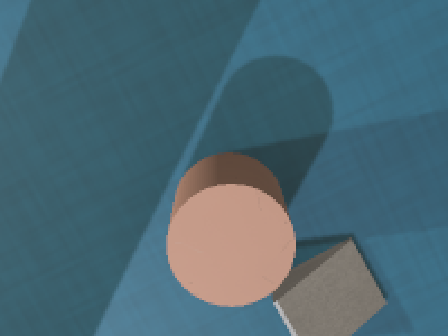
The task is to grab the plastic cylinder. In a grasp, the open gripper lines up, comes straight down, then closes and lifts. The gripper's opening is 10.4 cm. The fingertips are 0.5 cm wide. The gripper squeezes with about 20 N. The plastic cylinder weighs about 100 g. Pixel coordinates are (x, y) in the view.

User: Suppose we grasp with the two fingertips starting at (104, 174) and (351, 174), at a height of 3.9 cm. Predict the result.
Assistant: A finger catches its edge, and pushes it aside.
